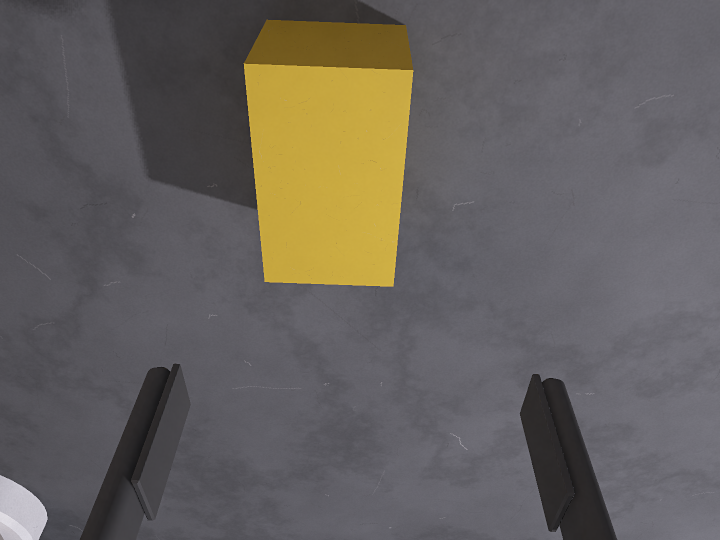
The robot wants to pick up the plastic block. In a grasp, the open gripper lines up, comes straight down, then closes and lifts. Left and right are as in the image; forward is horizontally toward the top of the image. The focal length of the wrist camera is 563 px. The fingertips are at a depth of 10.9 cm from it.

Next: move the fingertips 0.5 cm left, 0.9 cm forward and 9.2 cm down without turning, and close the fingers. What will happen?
It's held firmly, and lifts cleanly.

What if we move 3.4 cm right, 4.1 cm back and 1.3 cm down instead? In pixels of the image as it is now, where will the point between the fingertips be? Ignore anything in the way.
(490, 452)

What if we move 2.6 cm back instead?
(356, 465)
